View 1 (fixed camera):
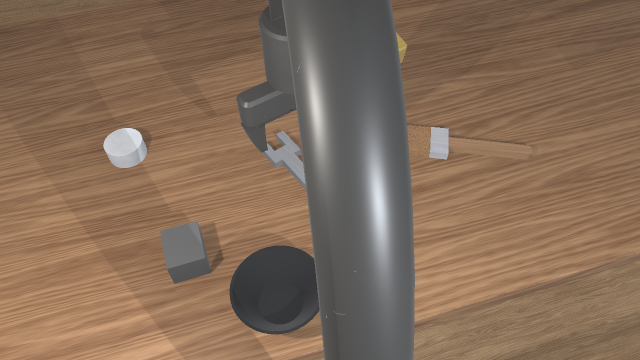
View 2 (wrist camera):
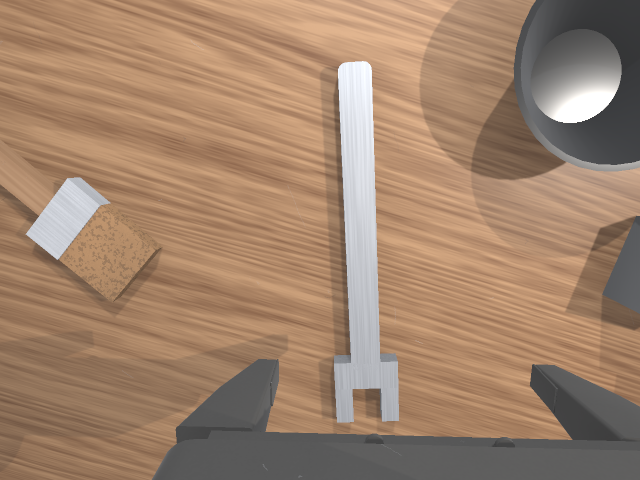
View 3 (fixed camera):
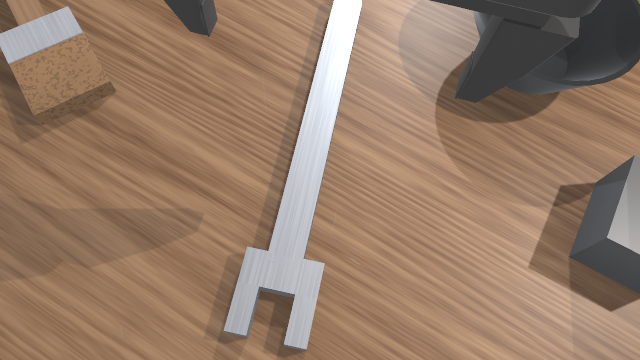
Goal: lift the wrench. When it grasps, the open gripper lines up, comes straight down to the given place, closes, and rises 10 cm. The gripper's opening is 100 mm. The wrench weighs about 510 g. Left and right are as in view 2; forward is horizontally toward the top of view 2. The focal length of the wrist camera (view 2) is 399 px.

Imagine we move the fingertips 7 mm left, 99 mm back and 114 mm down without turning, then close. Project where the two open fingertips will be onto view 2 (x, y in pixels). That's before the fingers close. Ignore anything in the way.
(293, 410) and (431, 413)

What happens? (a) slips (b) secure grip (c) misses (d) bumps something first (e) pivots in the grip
e
